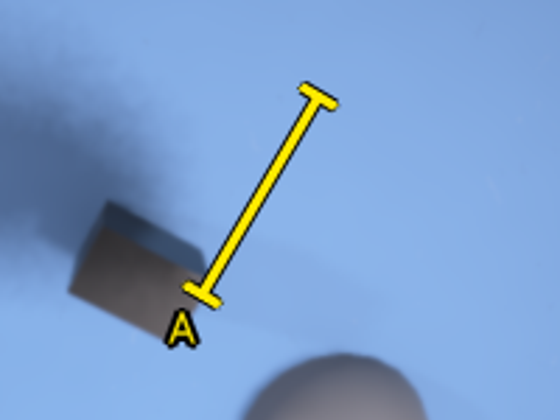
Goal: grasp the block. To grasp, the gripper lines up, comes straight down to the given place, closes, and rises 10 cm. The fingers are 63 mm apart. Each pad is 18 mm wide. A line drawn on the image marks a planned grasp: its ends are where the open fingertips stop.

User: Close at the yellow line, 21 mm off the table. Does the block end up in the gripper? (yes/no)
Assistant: no
